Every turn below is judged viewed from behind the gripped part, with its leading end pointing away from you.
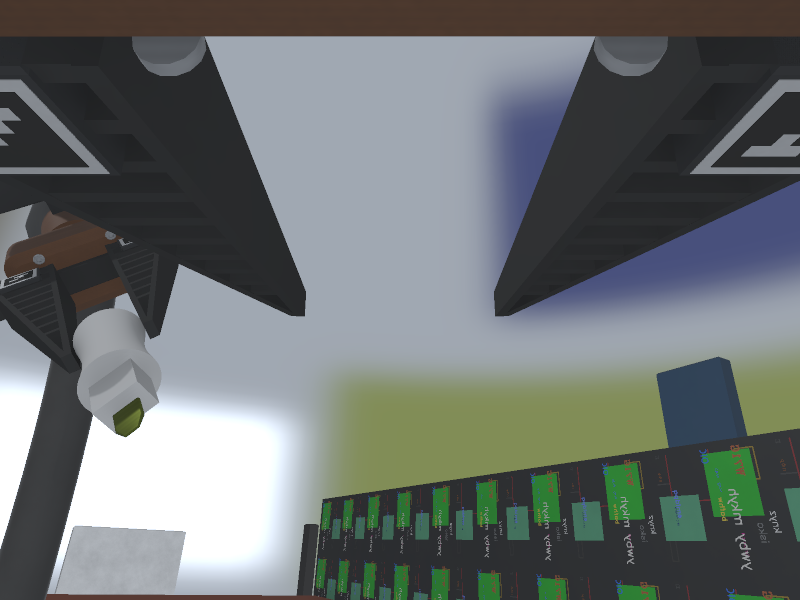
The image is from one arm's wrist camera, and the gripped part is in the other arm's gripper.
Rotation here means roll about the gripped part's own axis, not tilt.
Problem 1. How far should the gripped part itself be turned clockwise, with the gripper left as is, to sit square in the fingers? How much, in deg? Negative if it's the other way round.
-15
